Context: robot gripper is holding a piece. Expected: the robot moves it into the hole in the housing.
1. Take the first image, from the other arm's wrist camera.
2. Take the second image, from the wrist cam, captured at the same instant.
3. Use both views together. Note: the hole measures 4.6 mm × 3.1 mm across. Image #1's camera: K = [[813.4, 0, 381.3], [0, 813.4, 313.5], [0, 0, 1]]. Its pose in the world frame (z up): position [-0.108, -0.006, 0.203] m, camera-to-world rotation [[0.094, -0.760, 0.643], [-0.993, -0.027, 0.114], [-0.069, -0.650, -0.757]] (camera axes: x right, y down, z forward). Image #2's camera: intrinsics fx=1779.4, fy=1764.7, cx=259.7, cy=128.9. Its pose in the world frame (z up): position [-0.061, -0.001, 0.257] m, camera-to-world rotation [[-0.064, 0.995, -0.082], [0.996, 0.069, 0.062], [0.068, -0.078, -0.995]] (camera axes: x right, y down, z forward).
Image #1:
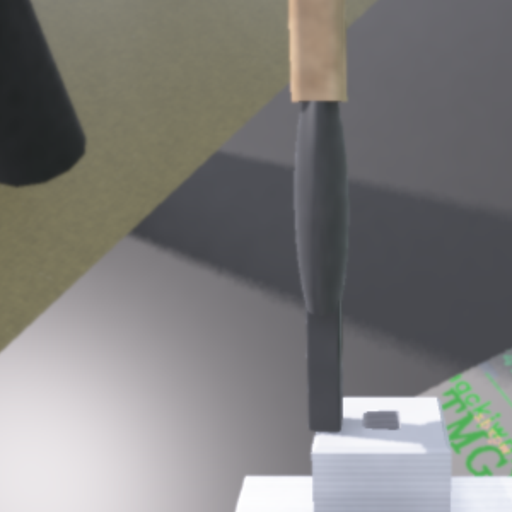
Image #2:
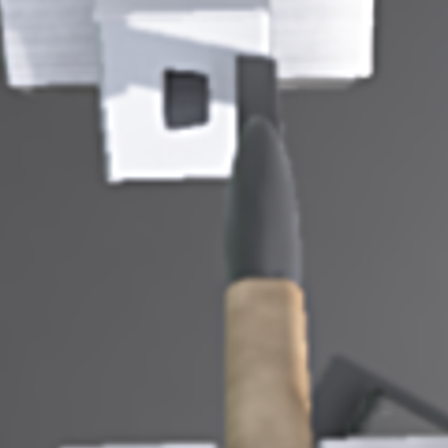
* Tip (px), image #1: (326, 423)
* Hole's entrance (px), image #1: (381, 419)
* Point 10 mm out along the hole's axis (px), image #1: (381, 300)
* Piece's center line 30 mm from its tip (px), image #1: (318, 31)
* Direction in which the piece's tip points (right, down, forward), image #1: [0.00, 0.97, 0.24]
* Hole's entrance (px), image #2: (185, 100)
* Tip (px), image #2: (256, 81)
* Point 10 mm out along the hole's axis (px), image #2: (181, 189)
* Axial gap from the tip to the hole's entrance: 0 mm
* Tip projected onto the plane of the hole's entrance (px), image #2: (256, 79)
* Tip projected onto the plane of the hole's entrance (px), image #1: (326, 425)
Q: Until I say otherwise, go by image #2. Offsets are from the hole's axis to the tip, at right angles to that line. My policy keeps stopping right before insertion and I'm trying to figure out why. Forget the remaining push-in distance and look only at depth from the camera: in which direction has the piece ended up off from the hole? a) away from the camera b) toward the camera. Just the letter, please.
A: b
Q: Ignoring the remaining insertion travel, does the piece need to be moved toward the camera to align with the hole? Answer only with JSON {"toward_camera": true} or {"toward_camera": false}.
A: {"toward_camera": false}
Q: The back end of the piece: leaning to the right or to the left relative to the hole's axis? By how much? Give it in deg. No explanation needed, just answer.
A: 0°
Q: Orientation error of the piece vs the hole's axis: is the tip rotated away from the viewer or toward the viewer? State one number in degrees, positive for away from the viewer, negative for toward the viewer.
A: 1
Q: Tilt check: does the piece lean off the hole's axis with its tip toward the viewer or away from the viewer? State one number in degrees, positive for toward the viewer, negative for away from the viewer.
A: -1
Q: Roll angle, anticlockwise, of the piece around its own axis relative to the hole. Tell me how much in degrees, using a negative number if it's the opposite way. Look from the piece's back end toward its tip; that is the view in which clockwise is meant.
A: 0
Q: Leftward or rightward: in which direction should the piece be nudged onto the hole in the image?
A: Leftward
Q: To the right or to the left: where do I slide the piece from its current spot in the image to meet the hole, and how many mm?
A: To the left, 4 mm
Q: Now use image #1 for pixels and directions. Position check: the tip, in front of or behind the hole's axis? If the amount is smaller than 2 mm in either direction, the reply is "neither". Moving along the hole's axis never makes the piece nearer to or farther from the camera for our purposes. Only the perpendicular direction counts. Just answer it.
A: neither
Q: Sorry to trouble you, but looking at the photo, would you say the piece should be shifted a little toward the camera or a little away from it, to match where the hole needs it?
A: away
